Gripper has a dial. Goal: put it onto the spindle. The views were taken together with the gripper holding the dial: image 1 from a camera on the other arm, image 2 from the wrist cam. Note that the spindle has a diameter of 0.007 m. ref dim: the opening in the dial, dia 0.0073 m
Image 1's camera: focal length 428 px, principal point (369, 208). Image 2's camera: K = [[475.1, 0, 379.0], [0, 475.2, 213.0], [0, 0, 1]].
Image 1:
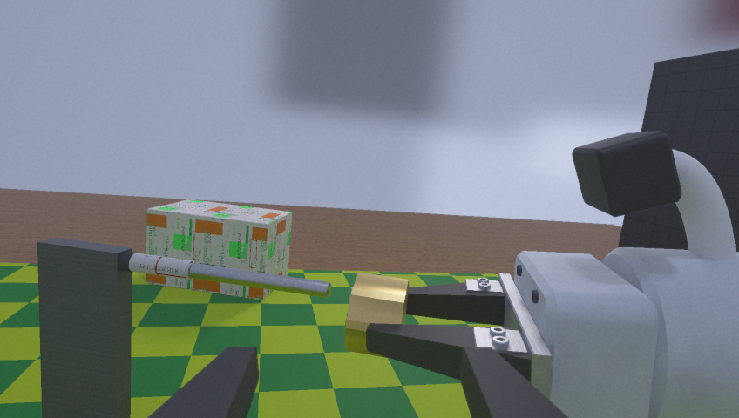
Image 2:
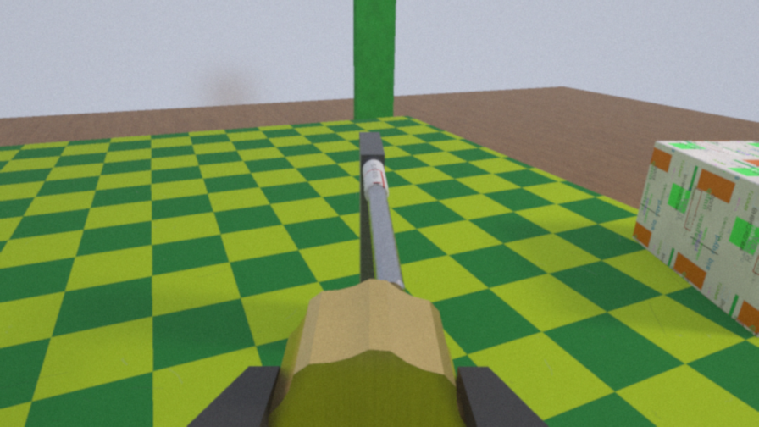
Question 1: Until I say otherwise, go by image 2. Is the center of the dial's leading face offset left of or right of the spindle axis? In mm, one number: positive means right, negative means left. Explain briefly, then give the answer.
Leading end at (369, 348), spindle at (390, 292)
Gap along the axis ≈ 12.5 mm
Pushed straight on, it lands at (367, 314)
Its miss has a component of 25.4 px left
Scale that way ≈ 4.18 px/mm
Offset = 25.4 / 4.18 = 6.1 mm
=> -6.1
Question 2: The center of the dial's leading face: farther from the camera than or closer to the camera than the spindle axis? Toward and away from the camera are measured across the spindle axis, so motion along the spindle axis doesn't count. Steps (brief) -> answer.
Image 2: leading end at (369, 348), spindle at (390, 292)
Image 1: leading end at (353, 311), spindle at (329, 290)
Let g be the gap along the axis, d the offset away from image 2's camera, and s the offset to the right in image 2
s ≈ -6.1 mm
In image 2 it looks 11.2 mm out along the axis: 0.54 g + 0.84 d + 0.04 s = 11.2
In image 1 it looks 11.8 mm out along the axis: 0.98 g + 0.08 d + 0.16 s = 11.8
Solving: g = 12.6 mm, d = 5.5 mm
=> farther
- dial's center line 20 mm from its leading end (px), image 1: (398, 318)
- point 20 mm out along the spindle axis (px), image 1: (373, 296)
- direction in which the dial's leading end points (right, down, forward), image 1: [-0.98, -0.12, 0.15]
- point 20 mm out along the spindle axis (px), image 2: (398, 346)
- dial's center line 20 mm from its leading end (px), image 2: (368, 420)
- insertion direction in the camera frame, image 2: [-0.06, -0.39, 0.92]
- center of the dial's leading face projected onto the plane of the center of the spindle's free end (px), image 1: (326, 307)
